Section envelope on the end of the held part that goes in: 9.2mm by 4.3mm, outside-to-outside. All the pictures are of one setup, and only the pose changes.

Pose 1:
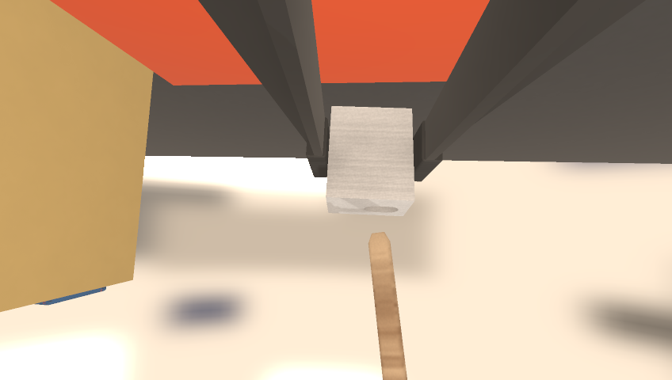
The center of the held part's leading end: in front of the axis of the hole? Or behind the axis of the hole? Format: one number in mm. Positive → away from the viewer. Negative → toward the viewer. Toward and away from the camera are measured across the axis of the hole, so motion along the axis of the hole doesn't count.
3.4
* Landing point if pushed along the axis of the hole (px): (378, 211)
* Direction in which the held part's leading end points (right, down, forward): [-0.08, -0.97, 0.25]

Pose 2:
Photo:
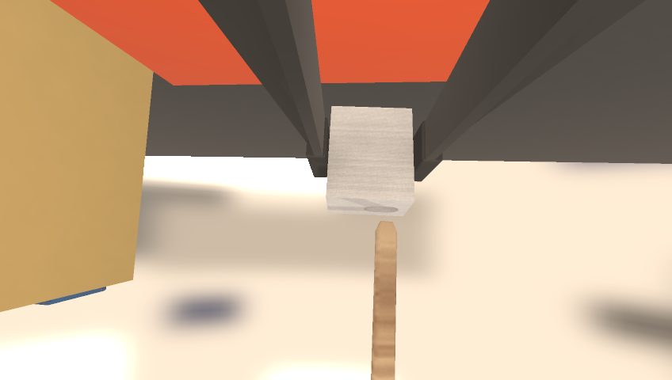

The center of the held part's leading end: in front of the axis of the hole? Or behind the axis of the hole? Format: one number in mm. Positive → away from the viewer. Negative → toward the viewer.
0.8
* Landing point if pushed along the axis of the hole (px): (386, 210)
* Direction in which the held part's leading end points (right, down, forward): [0.06, -0.97, 0.24]

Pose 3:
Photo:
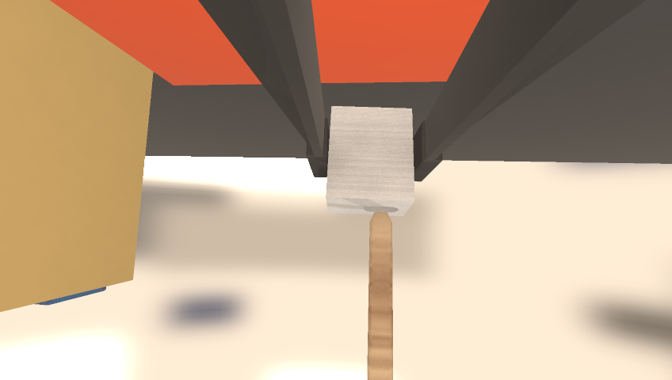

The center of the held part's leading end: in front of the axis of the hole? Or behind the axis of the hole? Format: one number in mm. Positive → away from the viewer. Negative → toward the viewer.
0.0
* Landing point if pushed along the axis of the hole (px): (381, 209)
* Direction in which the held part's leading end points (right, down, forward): [0.05, -0.95, 0.32]

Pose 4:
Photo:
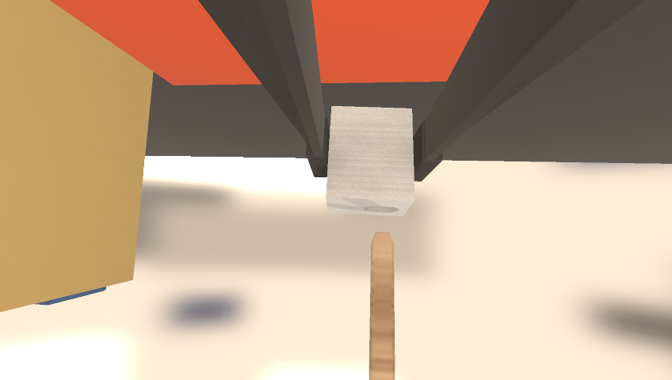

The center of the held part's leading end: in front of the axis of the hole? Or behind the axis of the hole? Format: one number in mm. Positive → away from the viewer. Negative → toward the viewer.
2.8
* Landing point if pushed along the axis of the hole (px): (382, 211)
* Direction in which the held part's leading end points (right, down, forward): [0.06, -0.93, 0.36]

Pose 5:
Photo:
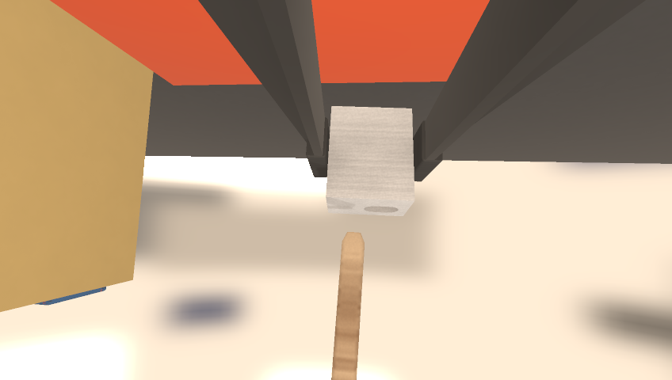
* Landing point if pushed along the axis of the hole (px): (354, 208)
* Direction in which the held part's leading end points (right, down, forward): [0.08, -0.97, 0.24]

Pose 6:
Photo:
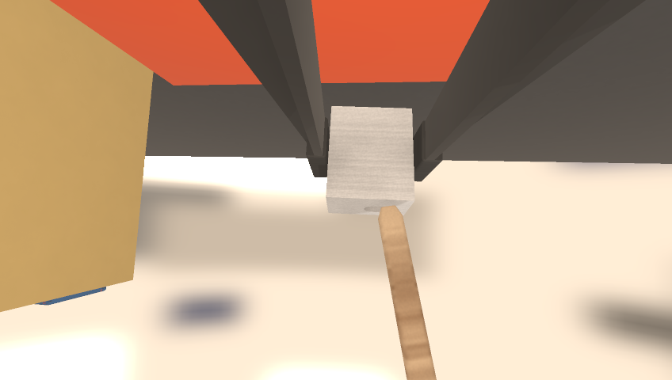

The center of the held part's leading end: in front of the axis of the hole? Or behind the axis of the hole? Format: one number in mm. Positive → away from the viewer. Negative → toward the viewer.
-13.6
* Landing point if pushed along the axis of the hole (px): (388, 199)
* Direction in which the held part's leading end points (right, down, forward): [-0.13, -0.94, 0.31]

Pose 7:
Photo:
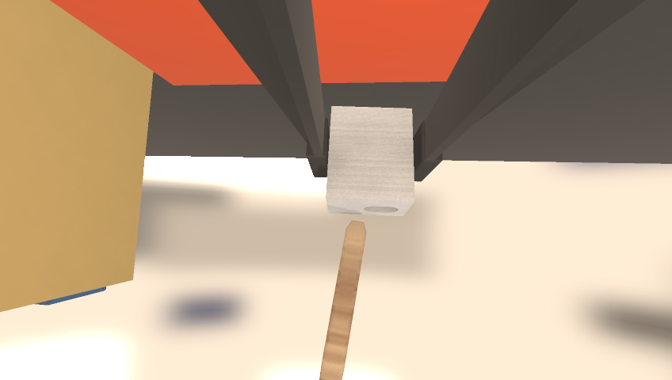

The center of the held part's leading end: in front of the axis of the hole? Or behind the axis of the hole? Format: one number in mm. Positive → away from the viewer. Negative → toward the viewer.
9.3
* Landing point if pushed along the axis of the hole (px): (358, 214)
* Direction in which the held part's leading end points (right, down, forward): [0.19, -0.94, 0.27]

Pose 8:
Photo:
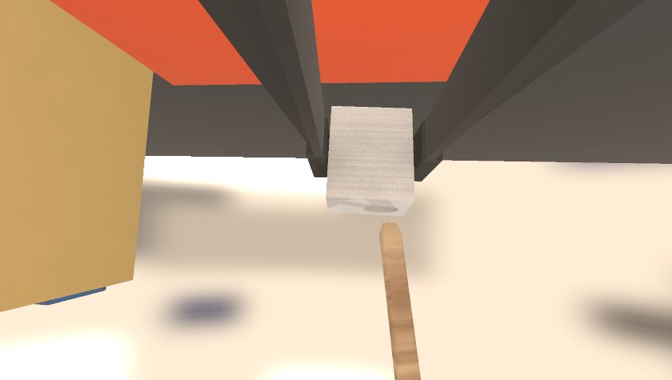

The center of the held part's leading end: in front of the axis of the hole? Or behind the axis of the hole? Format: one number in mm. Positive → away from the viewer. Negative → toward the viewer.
-0.5
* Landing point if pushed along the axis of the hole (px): (389, 209)
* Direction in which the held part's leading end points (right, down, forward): [-0.06, -0.94, 0.35]
